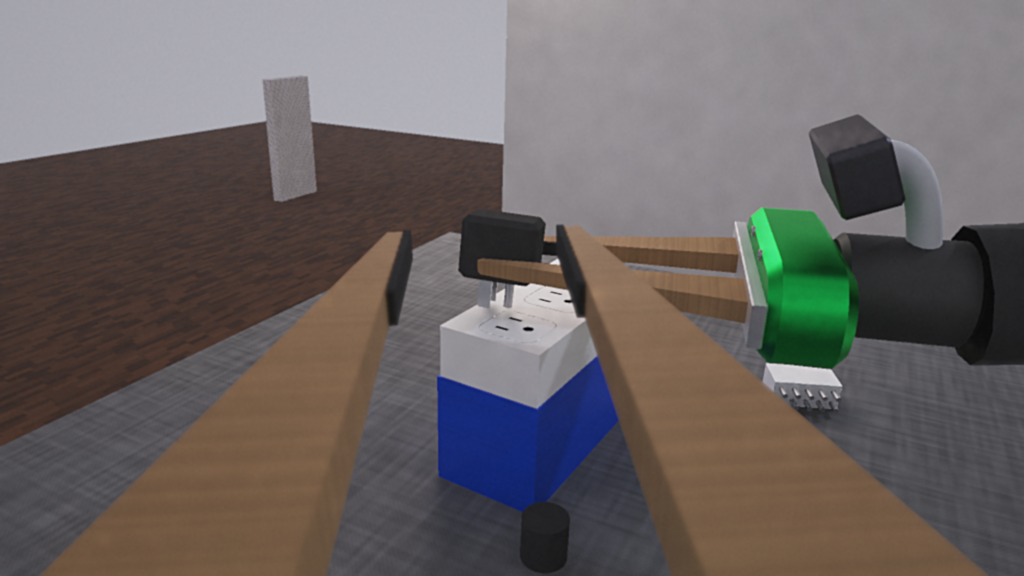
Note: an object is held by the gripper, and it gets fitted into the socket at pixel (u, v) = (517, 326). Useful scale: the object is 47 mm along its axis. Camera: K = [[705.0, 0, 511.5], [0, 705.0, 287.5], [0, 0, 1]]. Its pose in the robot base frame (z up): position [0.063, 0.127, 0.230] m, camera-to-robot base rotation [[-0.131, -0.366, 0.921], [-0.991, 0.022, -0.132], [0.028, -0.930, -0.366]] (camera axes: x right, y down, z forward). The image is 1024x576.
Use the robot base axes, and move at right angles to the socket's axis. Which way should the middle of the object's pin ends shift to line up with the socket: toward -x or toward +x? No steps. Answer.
-x

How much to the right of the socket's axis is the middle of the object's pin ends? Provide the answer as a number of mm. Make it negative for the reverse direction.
-11.0

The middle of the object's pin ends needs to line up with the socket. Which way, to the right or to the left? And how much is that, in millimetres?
right, 11.0 mm

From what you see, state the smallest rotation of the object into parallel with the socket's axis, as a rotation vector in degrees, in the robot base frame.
[-5, -5, 0]
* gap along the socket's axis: 2.4 mm

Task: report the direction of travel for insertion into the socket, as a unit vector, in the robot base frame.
[0.00, 0.00, -1.00]
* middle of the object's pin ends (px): (496, 305)

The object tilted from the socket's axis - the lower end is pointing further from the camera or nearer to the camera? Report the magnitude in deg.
nearer, 6°

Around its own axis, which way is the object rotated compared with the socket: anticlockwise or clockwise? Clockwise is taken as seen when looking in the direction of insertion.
anticlockwise

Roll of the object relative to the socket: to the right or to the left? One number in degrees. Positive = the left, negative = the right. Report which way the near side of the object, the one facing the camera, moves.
-19

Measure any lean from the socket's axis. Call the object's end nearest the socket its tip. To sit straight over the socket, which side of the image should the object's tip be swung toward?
Right
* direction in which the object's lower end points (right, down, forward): [-0.10, 0.96, 0.27]
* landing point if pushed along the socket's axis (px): (496, 309)

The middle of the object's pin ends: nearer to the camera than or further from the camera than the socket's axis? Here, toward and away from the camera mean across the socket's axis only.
further
